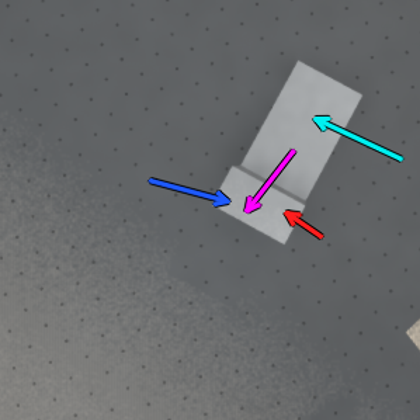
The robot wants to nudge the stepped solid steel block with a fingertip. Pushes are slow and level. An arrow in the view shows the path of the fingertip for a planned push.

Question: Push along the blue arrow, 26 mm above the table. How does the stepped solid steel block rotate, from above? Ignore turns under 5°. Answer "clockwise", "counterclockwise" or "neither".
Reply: counterclockwise
